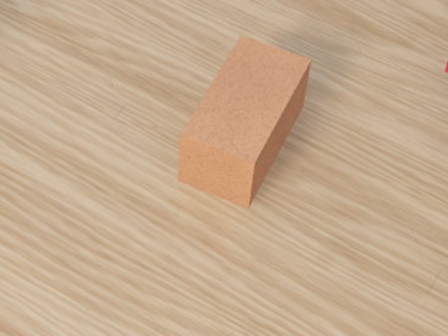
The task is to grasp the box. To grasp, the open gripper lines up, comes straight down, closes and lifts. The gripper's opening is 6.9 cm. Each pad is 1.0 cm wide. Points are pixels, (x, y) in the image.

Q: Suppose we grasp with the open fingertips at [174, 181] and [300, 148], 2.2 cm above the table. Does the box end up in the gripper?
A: No.
